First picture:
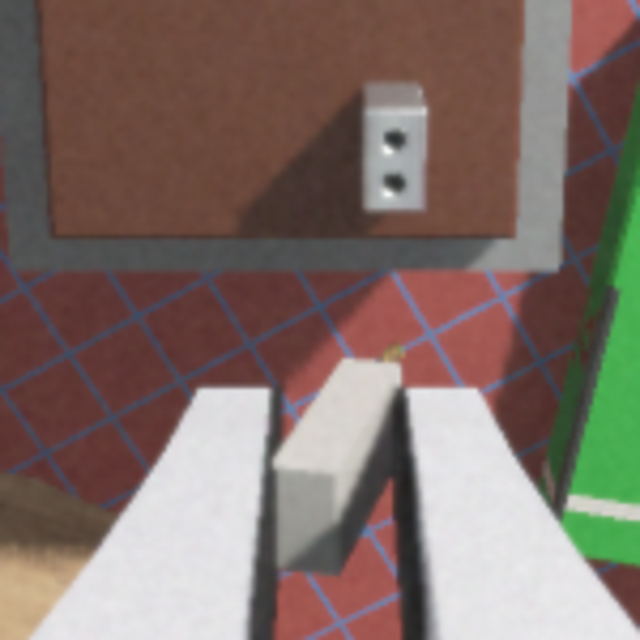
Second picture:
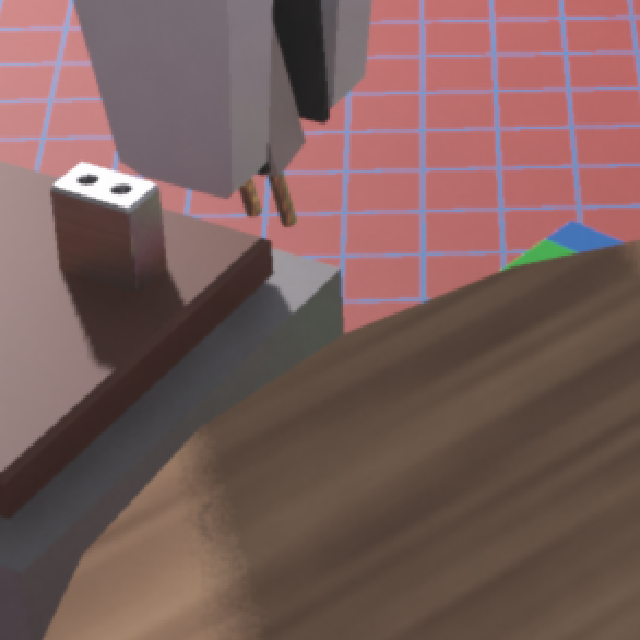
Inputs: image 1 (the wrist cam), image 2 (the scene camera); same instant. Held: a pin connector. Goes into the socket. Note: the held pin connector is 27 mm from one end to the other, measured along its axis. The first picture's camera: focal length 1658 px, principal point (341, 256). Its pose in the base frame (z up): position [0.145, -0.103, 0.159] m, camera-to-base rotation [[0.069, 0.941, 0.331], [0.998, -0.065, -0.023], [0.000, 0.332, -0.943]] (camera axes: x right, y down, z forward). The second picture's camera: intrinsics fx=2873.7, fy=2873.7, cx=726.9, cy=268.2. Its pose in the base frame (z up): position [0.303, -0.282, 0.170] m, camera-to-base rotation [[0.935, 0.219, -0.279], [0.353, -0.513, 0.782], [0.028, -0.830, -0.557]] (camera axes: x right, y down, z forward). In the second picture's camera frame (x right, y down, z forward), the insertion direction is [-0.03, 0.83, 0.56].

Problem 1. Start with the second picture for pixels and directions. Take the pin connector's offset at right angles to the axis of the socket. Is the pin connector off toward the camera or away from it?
toward
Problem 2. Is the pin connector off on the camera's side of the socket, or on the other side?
the camera's side
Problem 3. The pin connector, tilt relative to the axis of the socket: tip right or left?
Right
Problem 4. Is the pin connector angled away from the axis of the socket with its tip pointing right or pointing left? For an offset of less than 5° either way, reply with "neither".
Right
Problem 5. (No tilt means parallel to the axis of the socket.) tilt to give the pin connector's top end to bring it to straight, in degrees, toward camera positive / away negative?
-11°
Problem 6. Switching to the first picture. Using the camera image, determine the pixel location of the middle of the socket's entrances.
(394, 162)
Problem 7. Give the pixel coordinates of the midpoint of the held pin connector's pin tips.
(394, 371)
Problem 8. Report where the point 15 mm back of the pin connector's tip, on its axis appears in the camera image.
(349, 447)
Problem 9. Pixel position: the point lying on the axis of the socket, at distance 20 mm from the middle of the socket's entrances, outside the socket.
(403, 246)
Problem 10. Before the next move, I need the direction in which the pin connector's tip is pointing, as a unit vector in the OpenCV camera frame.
[0.25, -0.30, 0.92]
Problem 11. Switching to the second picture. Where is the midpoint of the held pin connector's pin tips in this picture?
(271, 216)
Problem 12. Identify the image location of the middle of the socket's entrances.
(104, 184)
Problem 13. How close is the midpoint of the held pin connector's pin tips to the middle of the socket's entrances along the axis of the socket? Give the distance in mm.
2 mm
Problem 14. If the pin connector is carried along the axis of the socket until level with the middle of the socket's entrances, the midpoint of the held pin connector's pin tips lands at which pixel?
(272, 232)
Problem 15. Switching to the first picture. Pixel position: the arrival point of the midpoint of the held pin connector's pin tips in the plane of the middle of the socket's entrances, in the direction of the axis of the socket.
(394, 363)
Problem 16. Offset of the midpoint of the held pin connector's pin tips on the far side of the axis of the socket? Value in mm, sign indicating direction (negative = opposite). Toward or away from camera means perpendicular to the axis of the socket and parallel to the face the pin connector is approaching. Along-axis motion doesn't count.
17
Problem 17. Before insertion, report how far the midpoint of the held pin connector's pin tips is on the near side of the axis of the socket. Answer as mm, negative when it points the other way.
-17
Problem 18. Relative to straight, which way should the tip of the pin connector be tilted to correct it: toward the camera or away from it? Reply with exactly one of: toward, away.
toward
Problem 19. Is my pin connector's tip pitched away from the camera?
Yes.
